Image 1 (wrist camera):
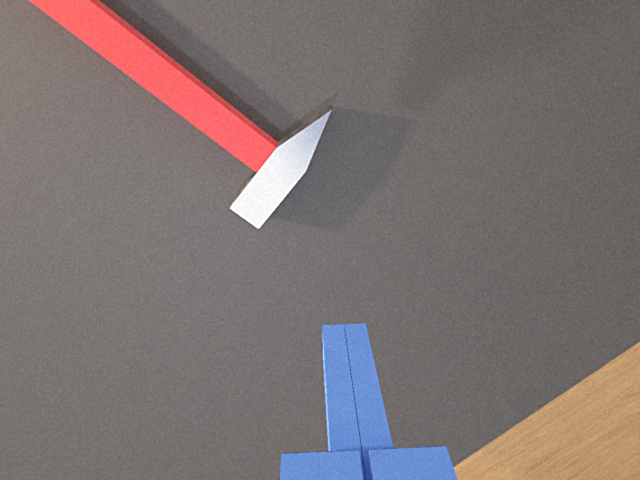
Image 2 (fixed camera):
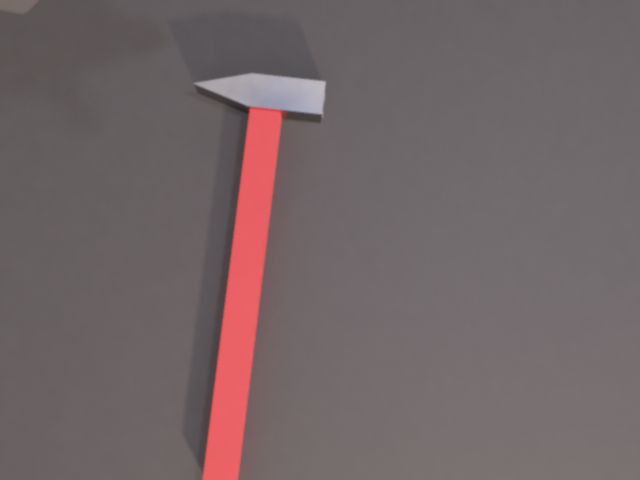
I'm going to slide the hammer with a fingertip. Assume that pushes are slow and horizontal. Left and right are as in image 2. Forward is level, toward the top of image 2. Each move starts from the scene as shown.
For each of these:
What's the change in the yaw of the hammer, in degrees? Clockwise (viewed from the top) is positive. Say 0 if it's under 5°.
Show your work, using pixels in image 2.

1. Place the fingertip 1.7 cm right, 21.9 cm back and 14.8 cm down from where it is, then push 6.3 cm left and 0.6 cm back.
Center of mass: (267, 127)
Path: (296, 370) to (199, 379)
Looking along the push, its line passes 16.3 cm left of the center of mass.
Pushing on the left turns it clockwise.
Answer: 13

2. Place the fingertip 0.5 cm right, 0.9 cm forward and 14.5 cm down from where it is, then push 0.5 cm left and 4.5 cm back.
Center of mass: (267, 127)
Path: (278, 31) to (270, 95)
The line of the push goes through the center of mass.
That leaves almost no lever to turn it.
Answer: 0

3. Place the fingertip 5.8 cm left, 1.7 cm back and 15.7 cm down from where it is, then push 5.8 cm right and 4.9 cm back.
Center of mass: (267, 127)
Path: (188, 72) to (272, 143)
Looking along the push, its line passes 0.5 cm right of the center of mass.
Pushing on the right turns it counterclockwise.
Answer: -28

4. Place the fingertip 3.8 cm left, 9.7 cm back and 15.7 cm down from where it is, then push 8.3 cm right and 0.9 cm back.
Center of mass: (267, 127)
Path: (215, 187) to (337, 200)
Looking along the push, its line passes 4.3 cm right of the center of mass.
Pushing on the right turns it counterclockwise.
Answer: -52

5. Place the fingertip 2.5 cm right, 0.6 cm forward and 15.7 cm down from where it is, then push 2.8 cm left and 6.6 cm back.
Center of mass: (267, 127)
Path: (308, 40) to (267, 133)
Looking along the push, its line passes 0.1 cm left of the center of mass.
That leaves almost no lever to turn it.
Answer: 0
